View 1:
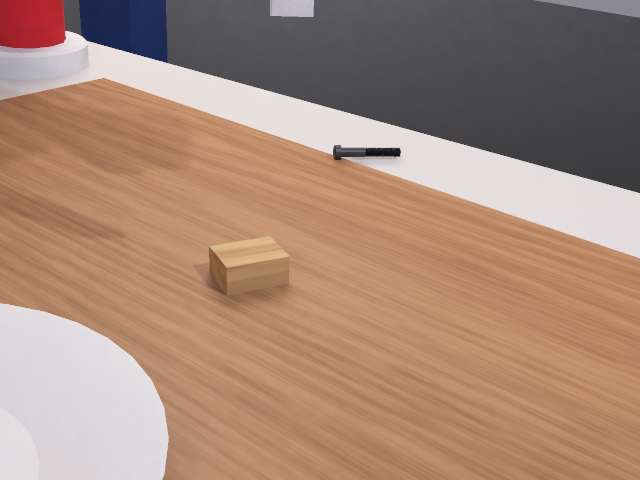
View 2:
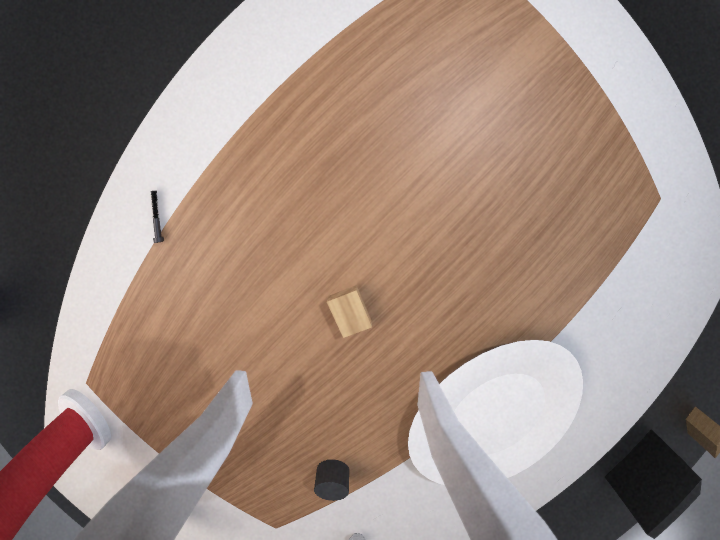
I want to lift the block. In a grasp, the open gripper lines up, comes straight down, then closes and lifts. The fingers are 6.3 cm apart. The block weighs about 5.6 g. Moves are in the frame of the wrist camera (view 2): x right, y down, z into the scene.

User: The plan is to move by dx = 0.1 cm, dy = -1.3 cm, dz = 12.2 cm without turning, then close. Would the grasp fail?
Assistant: No.
